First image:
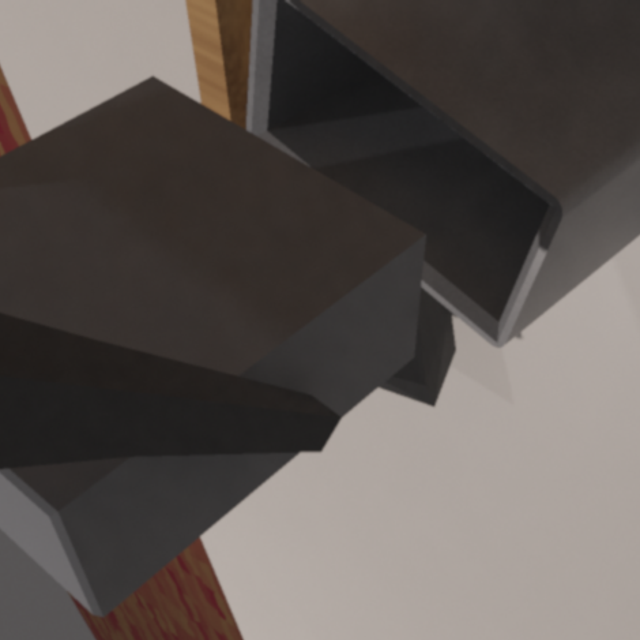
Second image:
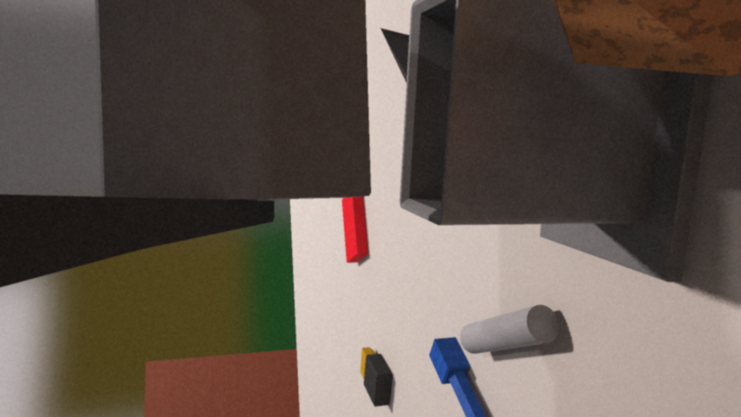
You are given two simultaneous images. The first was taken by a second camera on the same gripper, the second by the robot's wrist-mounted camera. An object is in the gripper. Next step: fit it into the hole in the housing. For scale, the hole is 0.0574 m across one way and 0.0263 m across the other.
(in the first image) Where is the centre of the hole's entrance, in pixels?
(383, 168)
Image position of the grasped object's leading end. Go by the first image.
(286, 213)
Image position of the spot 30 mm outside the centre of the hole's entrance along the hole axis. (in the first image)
(248, 252)
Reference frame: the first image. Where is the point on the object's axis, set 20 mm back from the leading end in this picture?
(189, 279)
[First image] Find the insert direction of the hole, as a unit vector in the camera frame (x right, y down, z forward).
[0.69, -0.58, 0.44]
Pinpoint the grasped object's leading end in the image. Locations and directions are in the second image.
(357, 98)
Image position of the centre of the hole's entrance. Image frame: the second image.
(425, 107)
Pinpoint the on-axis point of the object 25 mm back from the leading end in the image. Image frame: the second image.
(264, 95)
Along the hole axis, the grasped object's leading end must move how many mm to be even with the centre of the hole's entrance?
21.1 mm
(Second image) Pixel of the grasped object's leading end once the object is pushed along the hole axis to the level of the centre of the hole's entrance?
(427, 103)
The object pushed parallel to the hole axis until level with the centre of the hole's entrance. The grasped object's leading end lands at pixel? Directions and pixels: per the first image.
(380, 156)
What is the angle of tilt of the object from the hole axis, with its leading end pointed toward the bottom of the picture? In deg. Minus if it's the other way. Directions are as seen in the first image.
-1.9
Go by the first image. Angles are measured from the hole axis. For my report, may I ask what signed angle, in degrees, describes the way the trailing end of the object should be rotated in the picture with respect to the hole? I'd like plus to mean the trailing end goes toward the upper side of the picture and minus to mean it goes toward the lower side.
+1.9°
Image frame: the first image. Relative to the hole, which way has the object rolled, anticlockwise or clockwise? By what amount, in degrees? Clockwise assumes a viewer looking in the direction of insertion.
anticlockwise, 9.5°
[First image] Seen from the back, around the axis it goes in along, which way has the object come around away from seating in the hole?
Counterclockwise
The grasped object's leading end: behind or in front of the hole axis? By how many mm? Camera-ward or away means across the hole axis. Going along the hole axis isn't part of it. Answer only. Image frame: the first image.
in front, 0.7 mm
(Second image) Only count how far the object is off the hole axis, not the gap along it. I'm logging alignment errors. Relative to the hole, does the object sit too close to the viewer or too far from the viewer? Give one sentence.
It sits too close to the viewer.
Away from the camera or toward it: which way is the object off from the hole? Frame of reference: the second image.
toward
